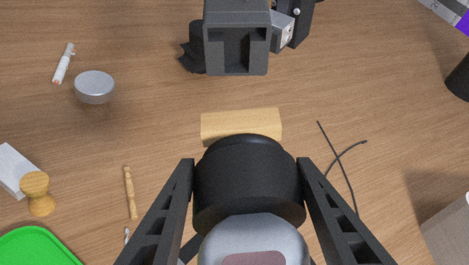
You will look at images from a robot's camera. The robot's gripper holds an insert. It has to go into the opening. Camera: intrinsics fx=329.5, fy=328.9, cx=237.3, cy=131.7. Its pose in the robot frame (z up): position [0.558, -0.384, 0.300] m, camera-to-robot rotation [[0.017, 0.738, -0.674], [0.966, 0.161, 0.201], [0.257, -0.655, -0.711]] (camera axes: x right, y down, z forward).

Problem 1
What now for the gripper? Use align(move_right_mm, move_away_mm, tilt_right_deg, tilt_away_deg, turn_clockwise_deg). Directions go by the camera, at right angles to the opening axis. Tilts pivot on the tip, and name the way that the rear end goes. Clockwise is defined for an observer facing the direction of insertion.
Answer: align(-0.5, 3.6, -2, 0, 4)
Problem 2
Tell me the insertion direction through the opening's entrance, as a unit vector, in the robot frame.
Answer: [-1.00, -0.03, 0.07]
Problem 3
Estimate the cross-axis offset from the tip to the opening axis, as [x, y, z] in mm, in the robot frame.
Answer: [-0.3, 0.5, -3.6]
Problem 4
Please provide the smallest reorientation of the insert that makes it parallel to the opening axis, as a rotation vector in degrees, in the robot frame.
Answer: [0, 1, -2]
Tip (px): (241, 131)
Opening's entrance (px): (236, 51)
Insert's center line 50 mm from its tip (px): (251, 244)
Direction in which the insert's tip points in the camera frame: [-0.07, -0.78, 0.62]
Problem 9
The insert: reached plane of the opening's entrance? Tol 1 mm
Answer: No
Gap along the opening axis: 60.5 mm
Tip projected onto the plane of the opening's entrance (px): (237, 46)
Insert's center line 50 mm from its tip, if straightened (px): (245, 245)
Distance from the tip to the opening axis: 3.7 mm
